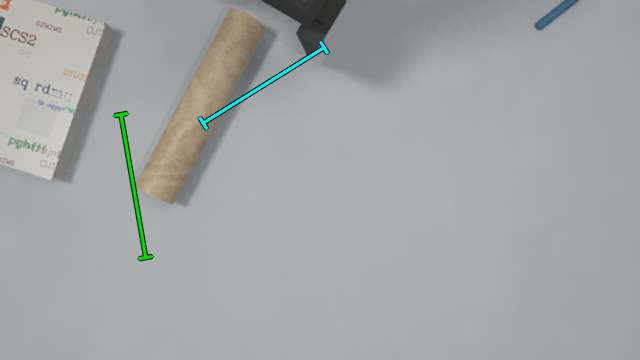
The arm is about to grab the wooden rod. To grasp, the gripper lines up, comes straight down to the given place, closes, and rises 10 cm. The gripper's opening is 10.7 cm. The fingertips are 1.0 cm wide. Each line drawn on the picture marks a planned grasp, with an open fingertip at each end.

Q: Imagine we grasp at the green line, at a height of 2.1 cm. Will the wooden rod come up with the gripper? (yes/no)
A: no
